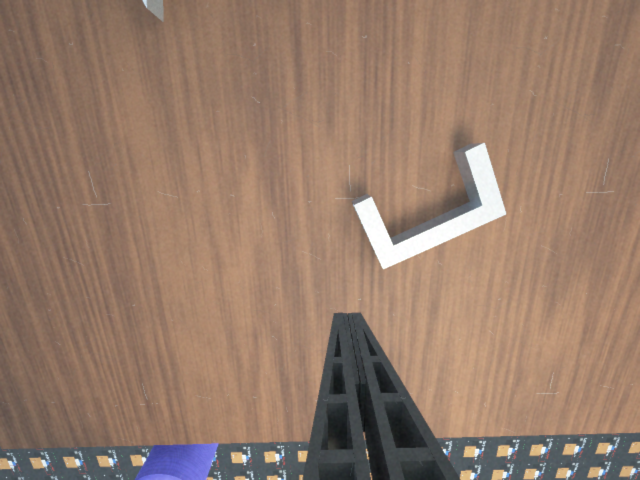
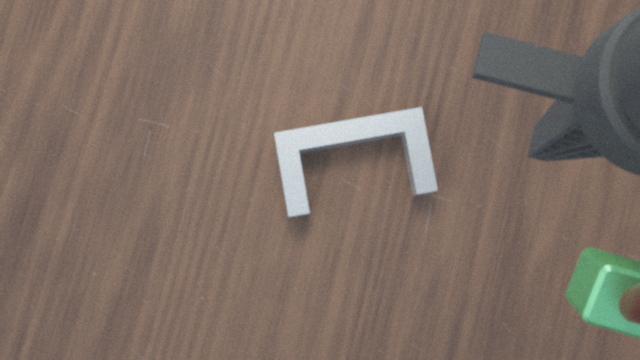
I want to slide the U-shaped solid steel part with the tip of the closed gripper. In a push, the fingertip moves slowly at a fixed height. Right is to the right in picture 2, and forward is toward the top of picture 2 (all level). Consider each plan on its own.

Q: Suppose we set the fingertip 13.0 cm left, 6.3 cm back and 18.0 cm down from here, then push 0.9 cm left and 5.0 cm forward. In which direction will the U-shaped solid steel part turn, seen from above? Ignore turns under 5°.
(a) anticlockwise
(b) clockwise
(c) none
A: b

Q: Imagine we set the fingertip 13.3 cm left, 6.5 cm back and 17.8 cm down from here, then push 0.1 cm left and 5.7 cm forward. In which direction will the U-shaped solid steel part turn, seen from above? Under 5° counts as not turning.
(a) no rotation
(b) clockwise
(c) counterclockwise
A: b

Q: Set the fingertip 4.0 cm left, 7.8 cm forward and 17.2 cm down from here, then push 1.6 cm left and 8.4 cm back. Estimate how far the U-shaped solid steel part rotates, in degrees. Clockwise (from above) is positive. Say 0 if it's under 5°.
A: 39

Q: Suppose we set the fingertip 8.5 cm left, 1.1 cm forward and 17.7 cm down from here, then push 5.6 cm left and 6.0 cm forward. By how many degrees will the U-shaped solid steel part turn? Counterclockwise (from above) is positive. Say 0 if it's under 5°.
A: 31

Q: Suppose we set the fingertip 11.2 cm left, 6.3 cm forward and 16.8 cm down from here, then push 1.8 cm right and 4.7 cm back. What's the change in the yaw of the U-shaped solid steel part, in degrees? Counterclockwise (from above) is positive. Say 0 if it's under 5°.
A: 0
